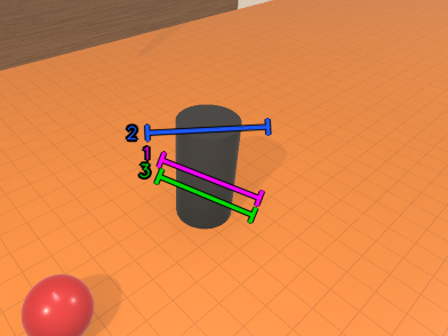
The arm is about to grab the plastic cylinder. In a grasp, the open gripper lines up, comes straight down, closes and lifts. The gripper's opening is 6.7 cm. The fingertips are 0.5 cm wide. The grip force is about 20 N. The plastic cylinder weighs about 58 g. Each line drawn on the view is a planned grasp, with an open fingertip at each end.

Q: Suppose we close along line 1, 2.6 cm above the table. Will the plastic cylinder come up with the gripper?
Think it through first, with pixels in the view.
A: Open fingertips: (161, 159) and (259, 198)
Way in: clear.
The fingers overlap it by 4.0 cm from their tips.
Width at the pads: 3.4 cm
Once gripped, the pads press on it head-on.
Weight: about 58 g
Center of mass: (205, 168), 0.1 cm horizontally from the middle of where it's gripped
The pads can hold that.
Answer: Yes
